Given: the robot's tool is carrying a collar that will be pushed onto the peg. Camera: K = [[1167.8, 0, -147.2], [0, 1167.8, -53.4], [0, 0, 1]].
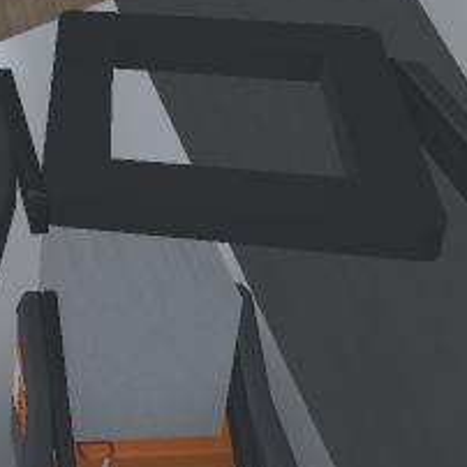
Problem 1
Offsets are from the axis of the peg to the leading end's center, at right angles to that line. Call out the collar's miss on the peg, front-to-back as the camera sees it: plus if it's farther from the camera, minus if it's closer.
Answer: -4.2 mm
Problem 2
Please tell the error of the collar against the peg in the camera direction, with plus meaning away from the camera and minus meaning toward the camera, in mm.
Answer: -4.2 mm
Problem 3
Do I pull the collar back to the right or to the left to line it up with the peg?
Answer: left
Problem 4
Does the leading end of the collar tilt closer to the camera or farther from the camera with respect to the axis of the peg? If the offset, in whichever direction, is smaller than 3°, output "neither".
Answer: neither
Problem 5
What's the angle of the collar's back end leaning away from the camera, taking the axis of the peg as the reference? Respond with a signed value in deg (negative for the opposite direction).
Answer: -1
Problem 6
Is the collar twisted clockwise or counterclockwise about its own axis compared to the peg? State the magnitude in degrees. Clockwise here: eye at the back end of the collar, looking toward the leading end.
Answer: Clockwise, 14°
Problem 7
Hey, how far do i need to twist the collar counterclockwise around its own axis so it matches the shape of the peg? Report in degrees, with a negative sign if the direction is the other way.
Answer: 14
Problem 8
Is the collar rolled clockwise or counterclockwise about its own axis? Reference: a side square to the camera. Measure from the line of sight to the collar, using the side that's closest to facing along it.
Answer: Counterclockwise
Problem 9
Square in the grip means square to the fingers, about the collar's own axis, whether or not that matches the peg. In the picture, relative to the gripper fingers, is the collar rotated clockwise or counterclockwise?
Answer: It's rotated clockwise.
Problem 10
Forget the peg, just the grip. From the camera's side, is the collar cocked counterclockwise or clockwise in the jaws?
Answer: clockwise
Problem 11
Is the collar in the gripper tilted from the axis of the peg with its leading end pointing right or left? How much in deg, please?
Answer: Right, 1°
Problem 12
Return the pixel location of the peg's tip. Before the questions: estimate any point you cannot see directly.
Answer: [137, 247]
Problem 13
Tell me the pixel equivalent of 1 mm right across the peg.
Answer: 6.4
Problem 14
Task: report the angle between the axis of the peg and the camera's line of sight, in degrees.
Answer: 51°
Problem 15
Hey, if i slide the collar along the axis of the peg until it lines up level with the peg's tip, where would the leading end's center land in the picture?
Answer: [201, 276]
